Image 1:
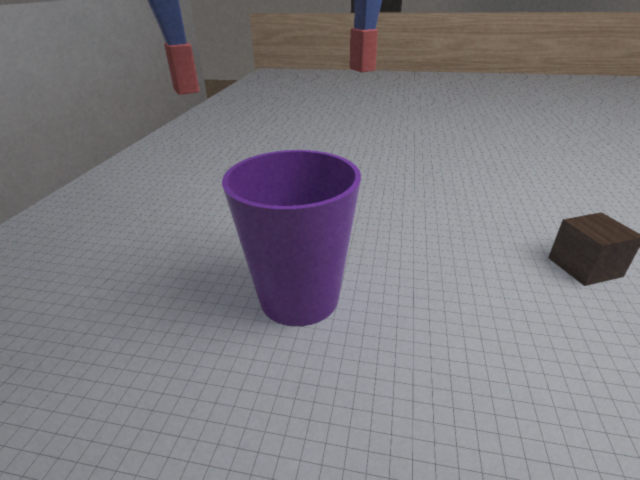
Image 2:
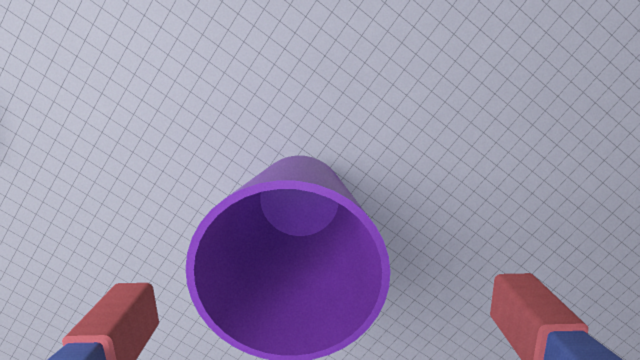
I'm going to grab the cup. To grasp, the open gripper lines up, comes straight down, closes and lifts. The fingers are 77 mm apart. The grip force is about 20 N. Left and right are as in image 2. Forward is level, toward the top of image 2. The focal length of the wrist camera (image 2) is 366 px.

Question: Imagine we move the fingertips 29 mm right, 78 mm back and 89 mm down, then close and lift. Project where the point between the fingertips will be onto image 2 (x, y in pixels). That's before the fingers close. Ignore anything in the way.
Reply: (376, 327)

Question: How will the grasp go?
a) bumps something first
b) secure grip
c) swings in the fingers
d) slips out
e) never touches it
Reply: a

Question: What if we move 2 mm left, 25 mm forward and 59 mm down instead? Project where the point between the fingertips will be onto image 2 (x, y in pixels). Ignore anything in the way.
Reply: (315, 144)

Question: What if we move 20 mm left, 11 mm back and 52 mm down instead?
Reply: (268, 242)

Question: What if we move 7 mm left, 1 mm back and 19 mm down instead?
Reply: (297, 263)

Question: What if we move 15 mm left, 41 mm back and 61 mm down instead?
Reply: (286, 297)

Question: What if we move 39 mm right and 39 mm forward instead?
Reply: (518, 131)

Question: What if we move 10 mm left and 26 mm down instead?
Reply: (287, 248)

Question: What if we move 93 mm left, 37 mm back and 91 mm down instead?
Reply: (133, 255)

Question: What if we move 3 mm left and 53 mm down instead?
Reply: (313, 214)
